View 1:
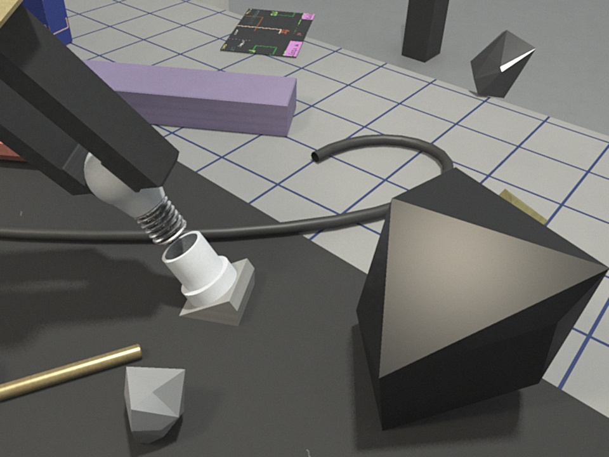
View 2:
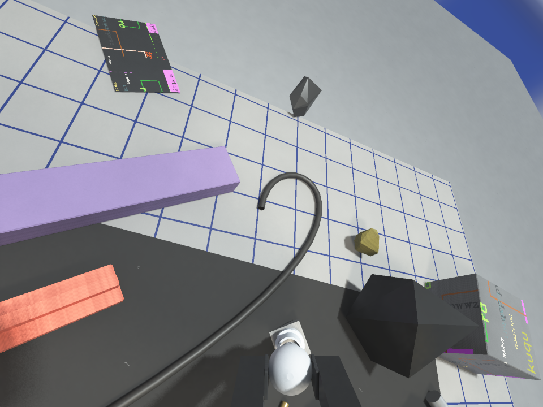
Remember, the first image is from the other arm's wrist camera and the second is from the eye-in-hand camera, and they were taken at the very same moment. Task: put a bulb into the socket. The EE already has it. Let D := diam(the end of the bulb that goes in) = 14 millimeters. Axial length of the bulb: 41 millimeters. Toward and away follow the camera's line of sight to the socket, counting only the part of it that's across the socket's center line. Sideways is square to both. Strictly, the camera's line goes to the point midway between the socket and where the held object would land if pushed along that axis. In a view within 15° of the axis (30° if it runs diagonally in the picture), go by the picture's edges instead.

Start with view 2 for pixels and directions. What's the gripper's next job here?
It's lined up and straight, so slide it straight in.
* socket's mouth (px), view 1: (181, 246)
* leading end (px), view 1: (171, 233)
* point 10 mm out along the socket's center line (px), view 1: (165, 226)
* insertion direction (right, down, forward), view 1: [0.49, 0.74, 0.46]
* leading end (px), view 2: (289, 353)
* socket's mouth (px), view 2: (289, 350)
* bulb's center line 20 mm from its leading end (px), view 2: (290, 363)
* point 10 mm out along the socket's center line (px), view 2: (289, 355)
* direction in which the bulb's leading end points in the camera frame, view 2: [0.06, 0.25, 0.97]
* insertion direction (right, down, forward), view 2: [0.06, 0.25, 0.97]
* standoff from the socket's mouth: 0.0061 m
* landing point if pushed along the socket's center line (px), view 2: (289, 350)
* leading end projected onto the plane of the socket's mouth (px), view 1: (181, 246)
